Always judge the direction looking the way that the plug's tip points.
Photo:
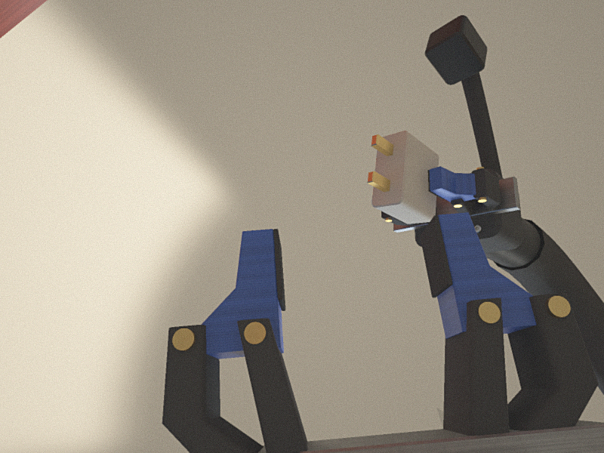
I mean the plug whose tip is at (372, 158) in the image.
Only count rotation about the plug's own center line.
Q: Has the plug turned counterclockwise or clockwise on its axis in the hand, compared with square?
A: Counterclockwise

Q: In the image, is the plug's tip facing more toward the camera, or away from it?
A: Toward
